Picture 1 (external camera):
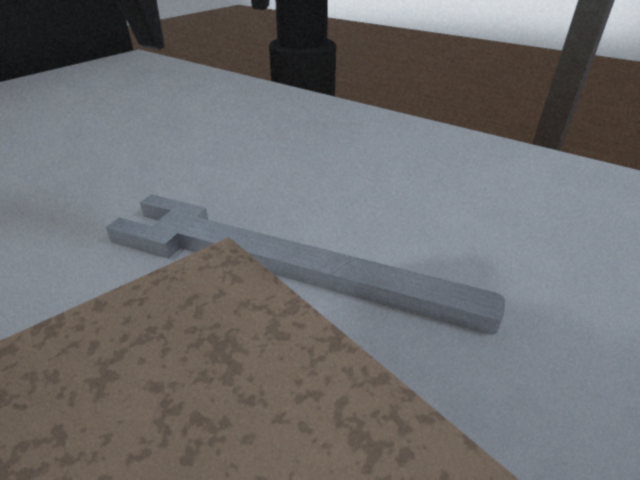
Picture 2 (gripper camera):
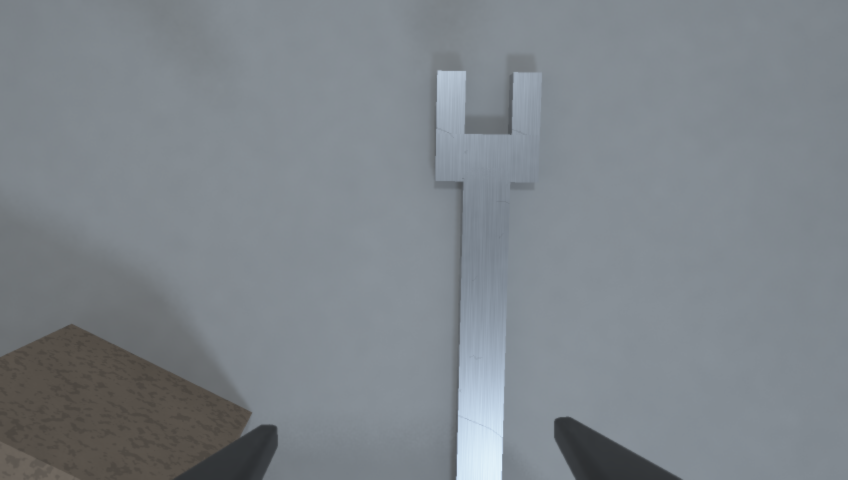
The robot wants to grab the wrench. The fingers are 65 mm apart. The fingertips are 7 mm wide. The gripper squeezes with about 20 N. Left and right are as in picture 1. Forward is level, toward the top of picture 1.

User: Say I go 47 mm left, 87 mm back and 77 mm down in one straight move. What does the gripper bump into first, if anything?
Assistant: Nothing
